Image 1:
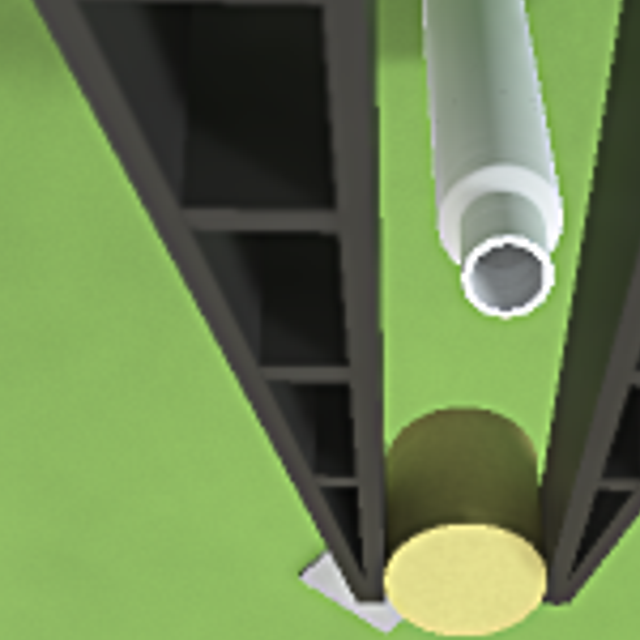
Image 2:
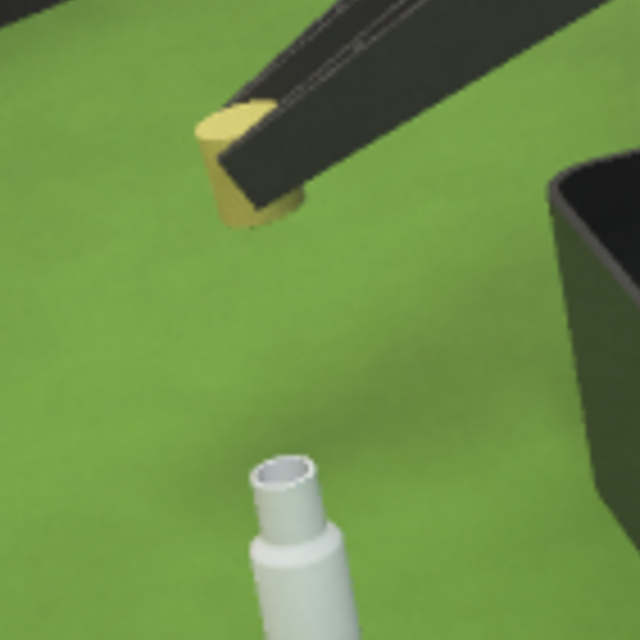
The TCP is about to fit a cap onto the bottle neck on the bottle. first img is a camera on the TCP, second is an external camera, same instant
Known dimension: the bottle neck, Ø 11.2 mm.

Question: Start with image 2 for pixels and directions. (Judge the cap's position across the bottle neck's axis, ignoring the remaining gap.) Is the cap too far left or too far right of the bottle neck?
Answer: right
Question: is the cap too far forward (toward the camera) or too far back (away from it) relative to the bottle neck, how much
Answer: too far back, 8.0 mm
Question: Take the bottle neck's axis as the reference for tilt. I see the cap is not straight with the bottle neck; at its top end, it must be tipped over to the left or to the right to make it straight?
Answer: It must be tipped to the right.
